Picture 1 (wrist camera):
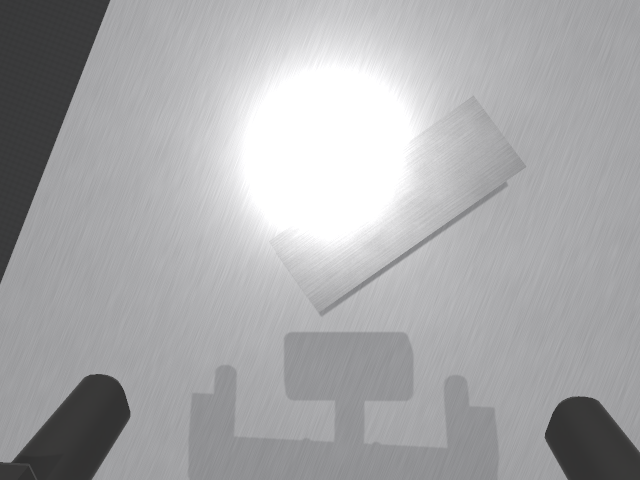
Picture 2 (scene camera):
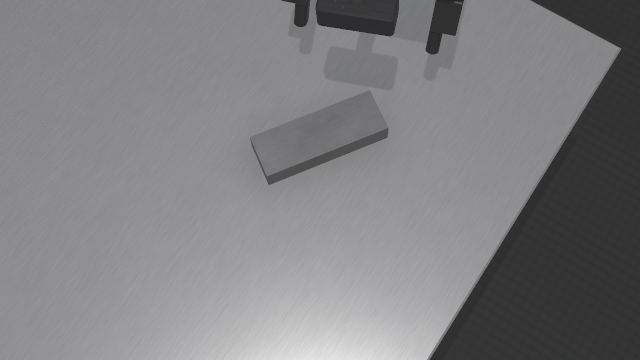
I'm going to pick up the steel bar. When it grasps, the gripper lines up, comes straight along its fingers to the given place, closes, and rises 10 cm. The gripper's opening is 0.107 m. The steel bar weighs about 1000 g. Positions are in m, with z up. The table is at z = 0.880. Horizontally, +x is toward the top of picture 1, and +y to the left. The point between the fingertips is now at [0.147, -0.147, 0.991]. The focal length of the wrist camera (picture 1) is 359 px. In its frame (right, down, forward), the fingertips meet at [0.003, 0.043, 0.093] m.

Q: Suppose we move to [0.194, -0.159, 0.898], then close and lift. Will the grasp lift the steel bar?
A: No.

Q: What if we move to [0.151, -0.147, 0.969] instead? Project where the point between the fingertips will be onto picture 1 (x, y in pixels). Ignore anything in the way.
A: [333, 364]

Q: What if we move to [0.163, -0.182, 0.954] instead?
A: [433, 316]

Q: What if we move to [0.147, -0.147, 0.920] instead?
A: [334, 336]

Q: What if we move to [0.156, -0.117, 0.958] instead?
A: [250, 338]
